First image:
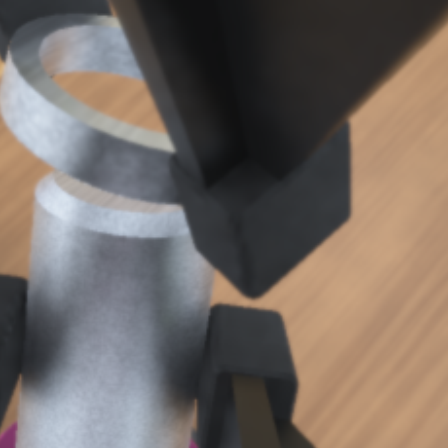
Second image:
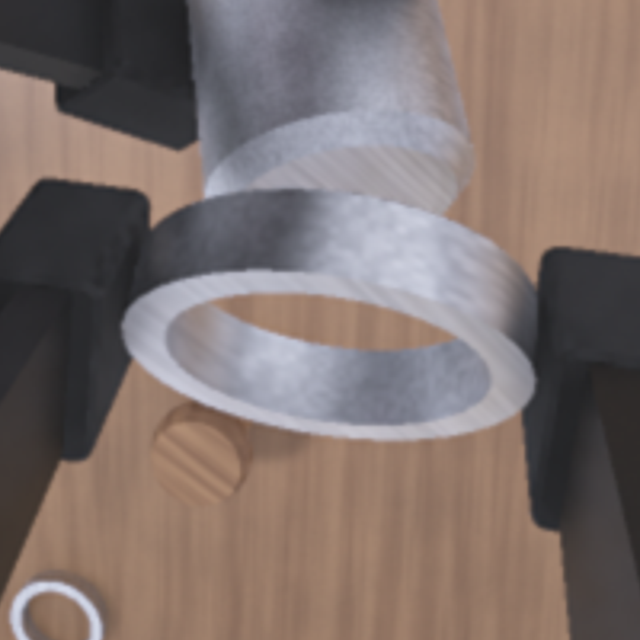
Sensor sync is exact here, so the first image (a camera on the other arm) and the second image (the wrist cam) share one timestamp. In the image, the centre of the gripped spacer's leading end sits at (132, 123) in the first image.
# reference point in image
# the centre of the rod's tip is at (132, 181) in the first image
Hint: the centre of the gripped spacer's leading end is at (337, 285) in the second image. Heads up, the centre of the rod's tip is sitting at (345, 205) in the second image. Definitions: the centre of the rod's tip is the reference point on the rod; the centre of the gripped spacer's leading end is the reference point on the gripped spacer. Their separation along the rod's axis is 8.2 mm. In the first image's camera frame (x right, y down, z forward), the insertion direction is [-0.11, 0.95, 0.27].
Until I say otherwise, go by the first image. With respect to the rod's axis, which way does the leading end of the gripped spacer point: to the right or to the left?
left
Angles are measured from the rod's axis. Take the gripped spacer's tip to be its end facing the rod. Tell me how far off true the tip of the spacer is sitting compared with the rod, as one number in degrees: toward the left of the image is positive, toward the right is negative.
10°
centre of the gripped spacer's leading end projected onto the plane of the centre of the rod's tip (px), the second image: (323, 191)
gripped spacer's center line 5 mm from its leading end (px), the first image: (144, 86)
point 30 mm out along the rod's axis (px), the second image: (408, 597)
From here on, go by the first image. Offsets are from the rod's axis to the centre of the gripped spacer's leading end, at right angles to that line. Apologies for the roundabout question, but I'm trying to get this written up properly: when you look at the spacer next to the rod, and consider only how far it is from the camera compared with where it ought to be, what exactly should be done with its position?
Move it farther from the camera
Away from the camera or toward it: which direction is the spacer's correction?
Away from the camera.
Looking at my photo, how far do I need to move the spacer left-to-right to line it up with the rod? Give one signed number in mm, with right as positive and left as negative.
+0.7 mm
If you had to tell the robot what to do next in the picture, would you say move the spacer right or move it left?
I'd say move it right.
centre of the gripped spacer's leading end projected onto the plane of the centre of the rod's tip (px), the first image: (125, 190)
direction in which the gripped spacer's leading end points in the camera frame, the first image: [-0.29, 0.84, 0.45]
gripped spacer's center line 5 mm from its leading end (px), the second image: (328, 347)
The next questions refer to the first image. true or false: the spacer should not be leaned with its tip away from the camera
true
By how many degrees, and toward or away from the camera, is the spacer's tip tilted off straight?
12 degrees, away from the camera.
